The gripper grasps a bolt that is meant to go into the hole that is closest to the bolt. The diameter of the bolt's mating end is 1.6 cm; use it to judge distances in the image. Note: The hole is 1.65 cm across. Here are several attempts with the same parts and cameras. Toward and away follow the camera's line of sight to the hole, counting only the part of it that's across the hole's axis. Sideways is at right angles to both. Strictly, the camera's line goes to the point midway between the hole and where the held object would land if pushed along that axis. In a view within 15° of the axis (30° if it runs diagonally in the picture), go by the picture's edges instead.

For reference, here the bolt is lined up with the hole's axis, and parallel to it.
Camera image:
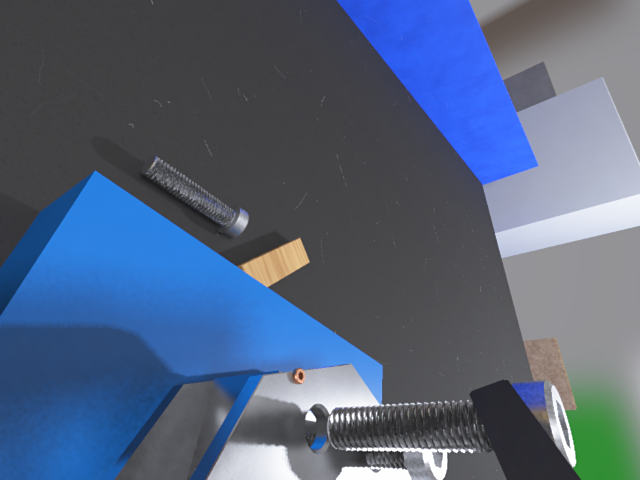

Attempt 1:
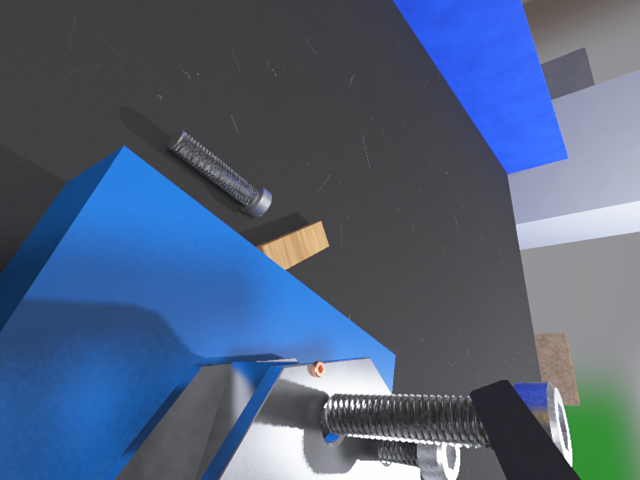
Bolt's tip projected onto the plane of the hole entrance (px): [329, 412]
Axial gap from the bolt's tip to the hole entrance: 2.8 mm

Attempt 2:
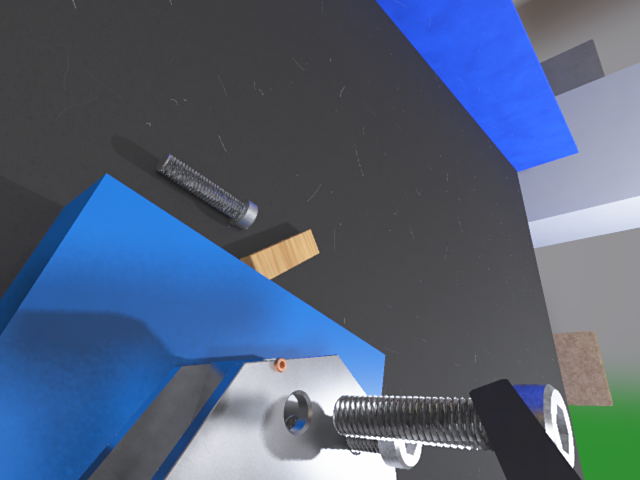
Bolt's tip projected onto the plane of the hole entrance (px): [298, 412]
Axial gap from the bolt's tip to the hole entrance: 26.2 mm

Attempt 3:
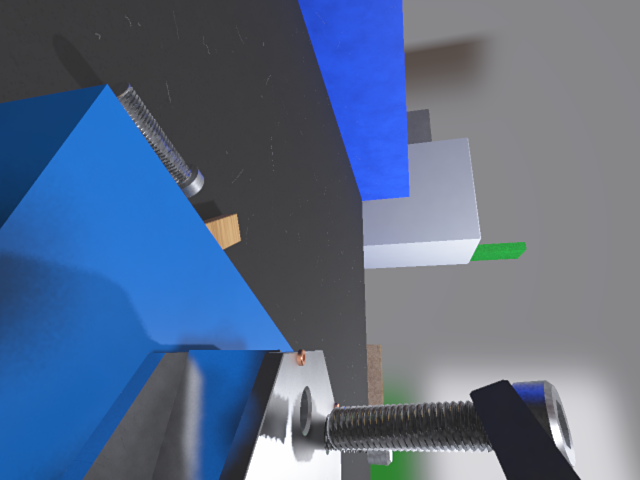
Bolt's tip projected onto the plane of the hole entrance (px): [304, 426]
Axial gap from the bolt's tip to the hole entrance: 13.9 mm

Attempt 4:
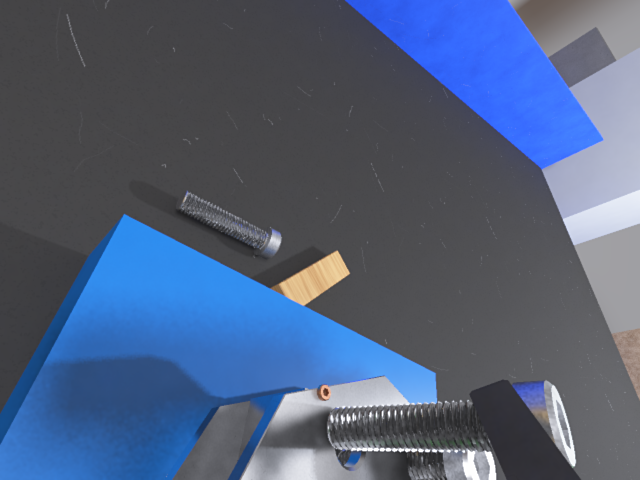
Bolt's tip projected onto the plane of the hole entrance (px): [334, 428]
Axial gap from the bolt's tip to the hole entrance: 1.5 mm
